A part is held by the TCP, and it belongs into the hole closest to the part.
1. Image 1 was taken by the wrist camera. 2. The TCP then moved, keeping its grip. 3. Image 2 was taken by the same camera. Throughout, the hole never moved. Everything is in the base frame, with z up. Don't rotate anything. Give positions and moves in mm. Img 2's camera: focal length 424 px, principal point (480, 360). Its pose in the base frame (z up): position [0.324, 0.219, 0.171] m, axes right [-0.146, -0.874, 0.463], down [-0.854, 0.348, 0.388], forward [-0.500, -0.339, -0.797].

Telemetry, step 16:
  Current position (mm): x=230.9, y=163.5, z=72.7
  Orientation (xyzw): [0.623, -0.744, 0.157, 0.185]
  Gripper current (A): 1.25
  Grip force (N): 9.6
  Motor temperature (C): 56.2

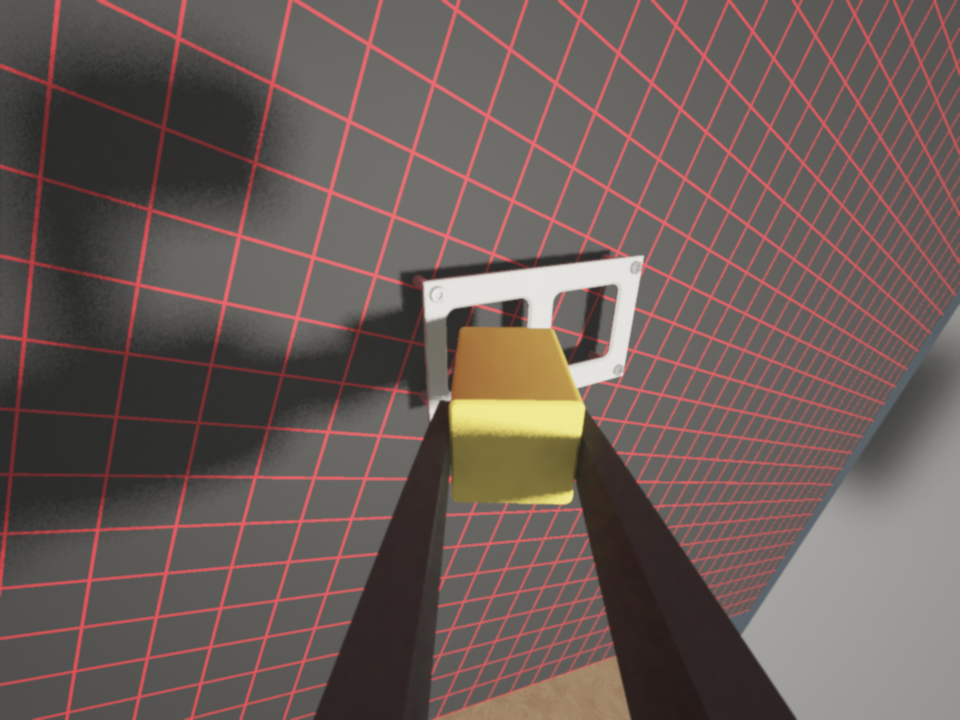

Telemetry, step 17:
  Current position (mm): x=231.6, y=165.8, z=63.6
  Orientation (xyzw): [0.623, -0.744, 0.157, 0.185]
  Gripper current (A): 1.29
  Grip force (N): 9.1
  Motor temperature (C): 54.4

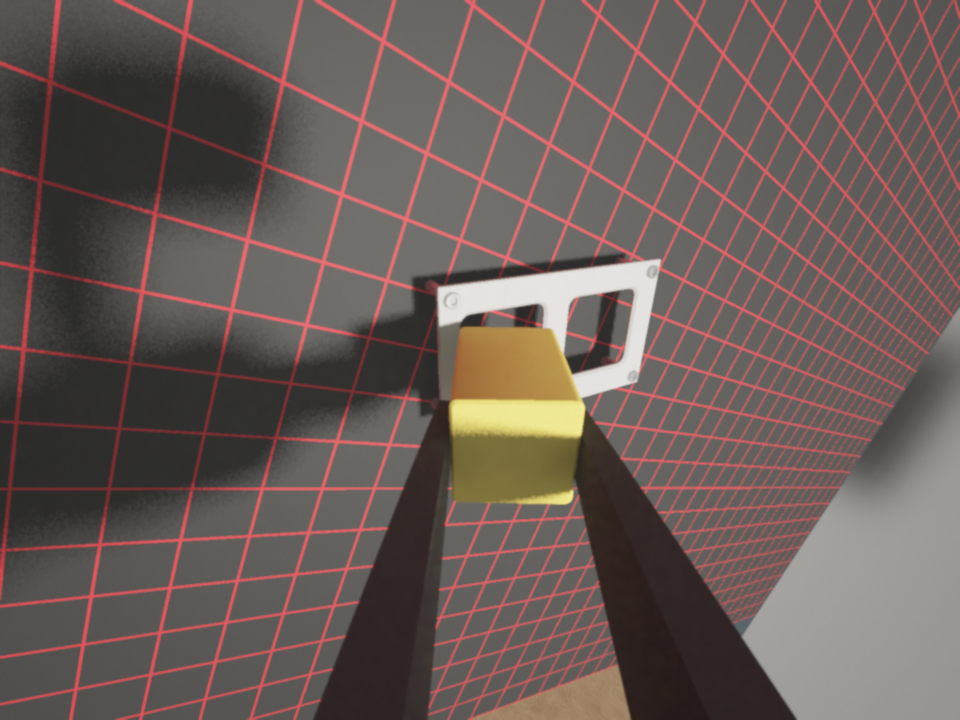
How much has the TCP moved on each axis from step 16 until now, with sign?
x=0.7, y=2.3, z=-9.1
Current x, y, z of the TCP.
x=231.6, y=165.8, z=63.6
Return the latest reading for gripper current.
1.29 A
